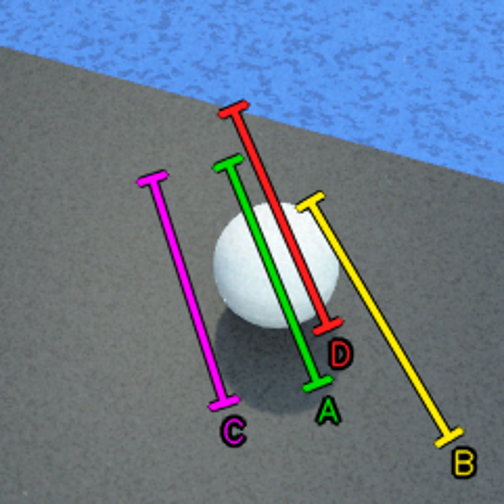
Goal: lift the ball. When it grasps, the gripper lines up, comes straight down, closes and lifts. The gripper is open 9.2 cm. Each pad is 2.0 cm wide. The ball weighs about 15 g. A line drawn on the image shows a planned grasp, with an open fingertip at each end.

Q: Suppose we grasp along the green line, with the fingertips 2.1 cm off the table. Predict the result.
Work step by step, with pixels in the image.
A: Open fingertips: (228, 163) and (317, 383)
Way in: clear.
The fingers overlap it by 1.6 cm from their tips.
Width at the pads: 3.4 cm
Once gripped, the pads press on it about 10° from head-on.
Weight: about 15 g
Center of mass: (275, 265), 0.3 cm horizontally from the middle of where it's gripped
The pads can hold that.
Answer: It's held firmly, and lifts cleanly.
